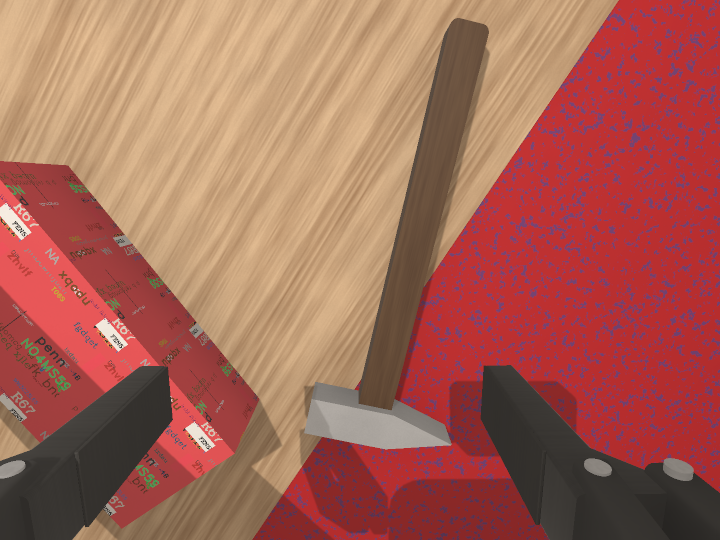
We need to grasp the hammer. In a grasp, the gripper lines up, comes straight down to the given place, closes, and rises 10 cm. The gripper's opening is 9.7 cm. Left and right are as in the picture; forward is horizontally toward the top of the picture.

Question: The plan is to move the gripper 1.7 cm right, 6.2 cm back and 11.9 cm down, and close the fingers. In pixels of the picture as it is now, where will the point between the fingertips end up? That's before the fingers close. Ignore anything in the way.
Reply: (369, 393)

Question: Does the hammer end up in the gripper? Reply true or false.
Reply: true

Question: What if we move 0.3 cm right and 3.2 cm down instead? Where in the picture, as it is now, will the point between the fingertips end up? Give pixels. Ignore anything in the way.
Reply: (340, 353)

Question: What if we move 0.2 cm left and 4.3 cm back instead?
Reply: (322, 511)

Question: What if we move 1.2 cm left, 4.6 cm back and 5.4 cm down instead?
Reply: (309, 429)

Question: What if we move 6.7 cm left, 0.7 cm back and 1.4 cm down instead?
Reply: (136, 391)

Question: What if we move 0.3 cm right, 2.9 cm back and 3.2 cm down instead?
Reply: (340, 421)

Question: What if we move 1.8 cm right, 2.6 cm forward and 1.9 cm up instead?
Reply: (389, 332)

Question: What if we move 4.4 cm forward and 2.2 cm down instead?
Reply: (329, 243)
